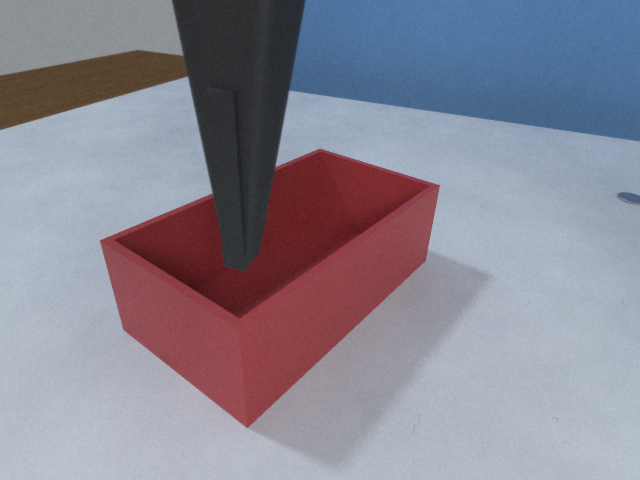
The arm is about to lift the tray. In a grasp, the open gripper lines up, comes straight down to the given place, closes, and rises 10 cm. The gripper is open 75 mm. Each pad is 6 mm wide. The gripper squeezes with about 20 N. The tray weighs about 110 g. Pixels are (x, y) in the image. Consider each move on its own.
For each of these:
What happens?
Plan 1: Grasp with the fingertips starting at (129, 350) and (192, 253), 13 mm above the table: It slips out as the fingers close.
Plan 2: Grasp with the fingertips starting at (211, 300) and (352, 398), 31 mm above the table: It's held firmly, and lifts cleanly.
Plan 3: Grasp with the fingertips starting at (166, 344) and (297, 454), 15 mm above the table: A finger hits the tray on the way in.
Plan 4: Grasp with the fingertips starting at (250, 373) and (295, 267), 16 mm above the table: A finger hits the tray on the way in.
